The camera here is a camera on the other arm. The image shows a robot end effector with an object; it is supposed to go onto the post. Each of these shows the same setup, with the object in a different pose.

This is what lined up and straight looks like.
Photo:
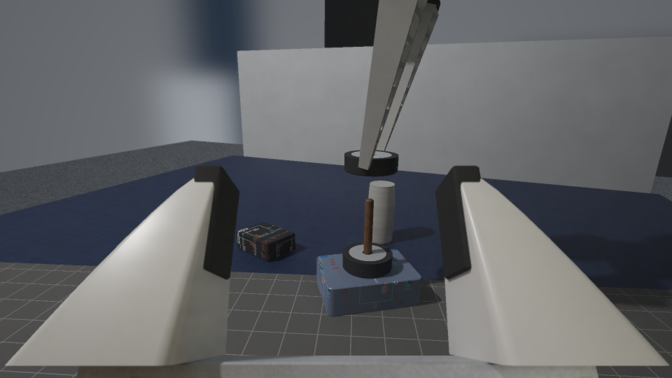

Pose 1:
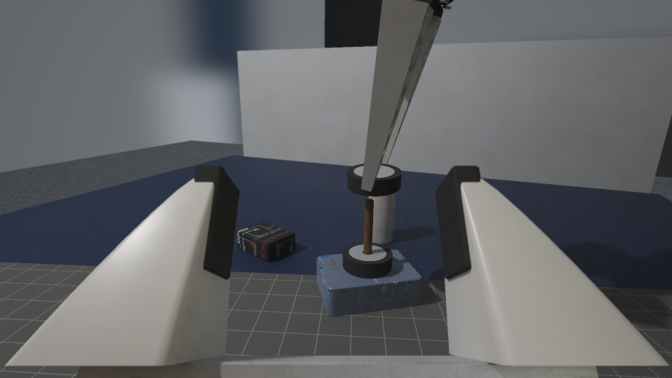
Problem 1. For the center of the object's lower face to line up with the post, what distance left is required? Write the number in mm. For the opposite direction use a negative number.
2.6
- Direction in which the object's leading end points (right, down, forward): [0.02, 0.93, 0.37]

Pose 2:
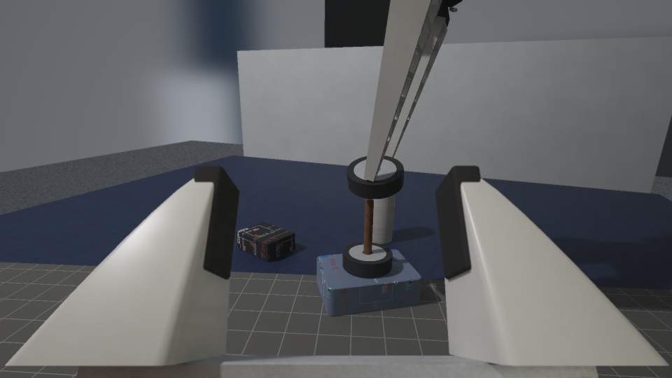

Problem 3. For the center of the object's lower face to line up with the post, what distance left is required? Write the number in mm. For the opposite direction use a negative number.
3.7
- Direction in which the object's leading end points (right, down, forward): [0.10, 0.82, 0.57]

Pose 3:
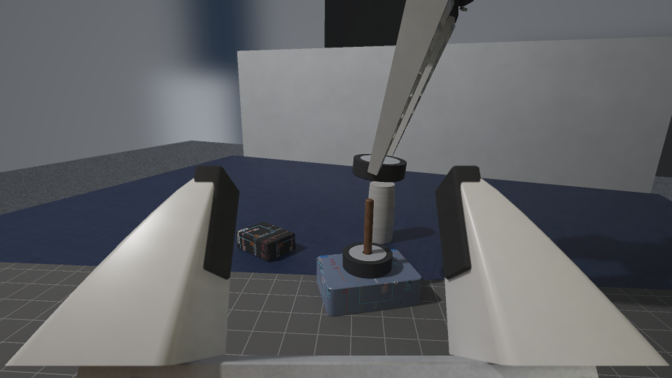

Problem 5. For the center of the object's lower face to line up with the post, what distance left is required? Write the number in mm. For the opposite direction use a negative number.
5.5
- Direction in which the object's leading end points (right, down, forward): [-0.08, 0.95, 0.30]

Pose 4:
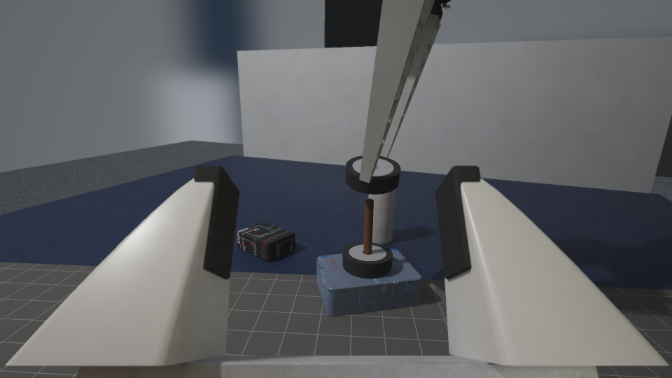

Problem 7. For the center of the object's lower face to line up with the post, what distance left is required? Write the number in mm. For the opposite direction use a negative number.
1.0
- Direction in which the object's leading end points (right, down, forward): [-0.02, 0.86, 0.51]

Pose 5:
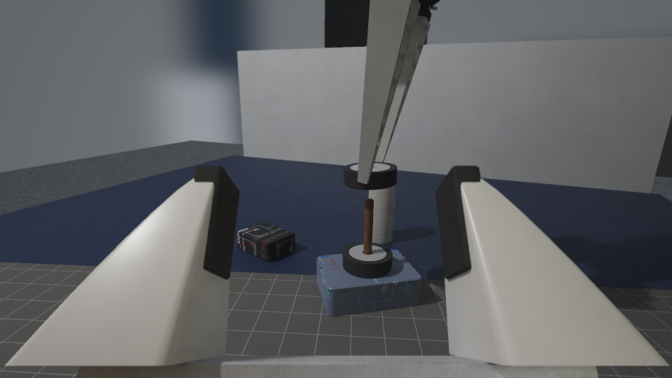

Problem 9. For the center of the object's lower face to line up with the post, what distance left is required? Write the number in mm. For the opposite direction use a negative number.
0.1
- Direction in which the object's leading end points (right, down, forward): [0.04, 0.96, 0.28]

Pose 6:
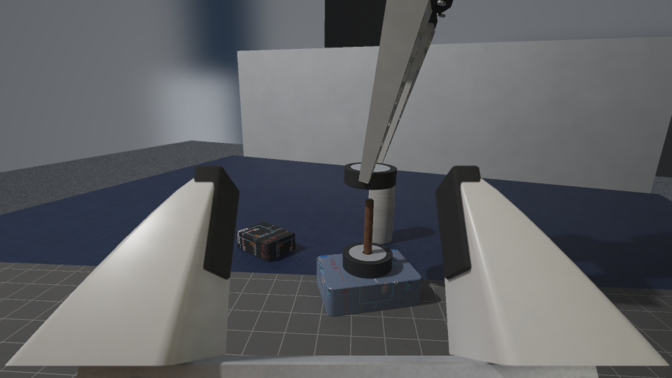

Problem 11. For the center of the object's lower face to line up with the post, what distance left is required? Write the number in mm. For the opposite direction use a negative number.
-0.5
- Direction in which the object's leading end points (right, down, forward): [-0.02, 0.96, 0.28]

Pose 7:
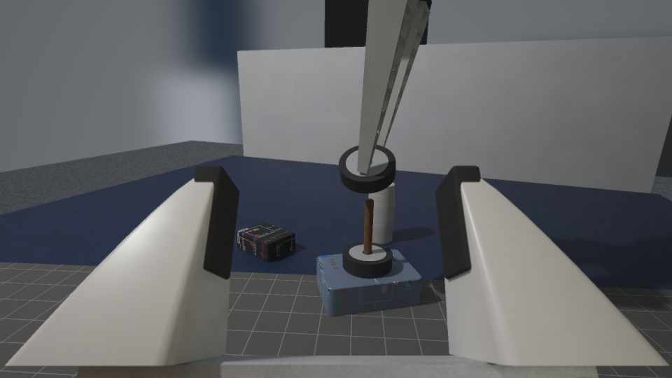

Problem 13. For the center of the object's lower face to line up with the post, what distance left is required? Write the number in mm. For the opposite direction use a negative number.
-2.0
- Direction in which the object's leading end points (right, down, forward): [0.12, 0.69, 0.71]
